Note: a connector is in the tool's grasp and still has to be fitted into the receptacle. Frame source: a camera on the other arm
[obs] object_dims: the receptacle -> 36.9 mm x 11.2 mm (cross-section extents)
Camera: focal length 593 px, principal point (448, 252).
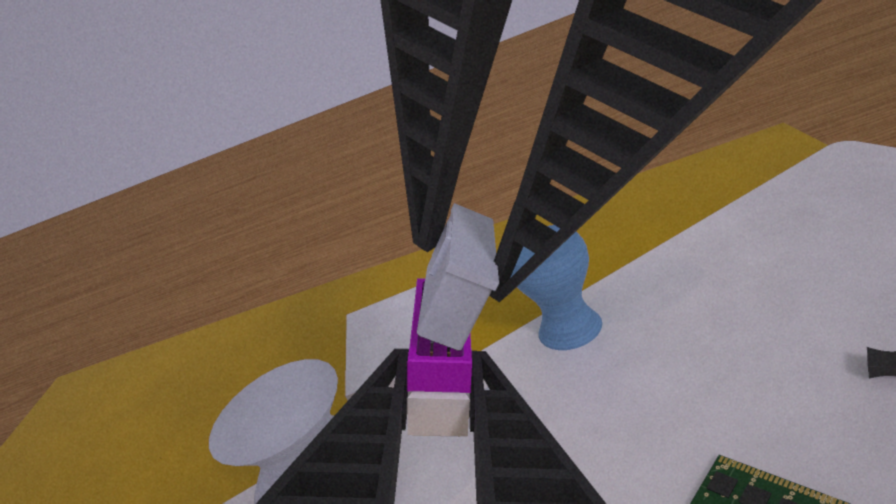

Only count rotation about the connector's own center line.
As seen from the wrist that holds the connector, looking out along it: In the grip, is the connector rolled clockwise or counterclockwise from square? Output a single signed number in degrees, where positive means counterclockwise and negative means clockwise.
+31
